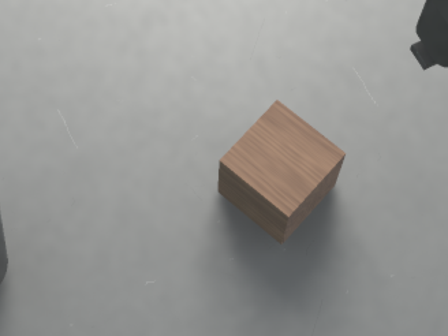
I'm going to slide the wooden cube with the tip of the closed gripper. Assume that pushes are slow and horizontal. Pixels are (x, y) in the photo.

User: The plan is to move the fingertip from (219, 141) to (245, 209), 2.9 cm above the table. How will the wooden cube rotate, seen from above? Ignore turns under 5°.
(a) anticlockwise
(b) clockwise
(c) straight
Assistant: a
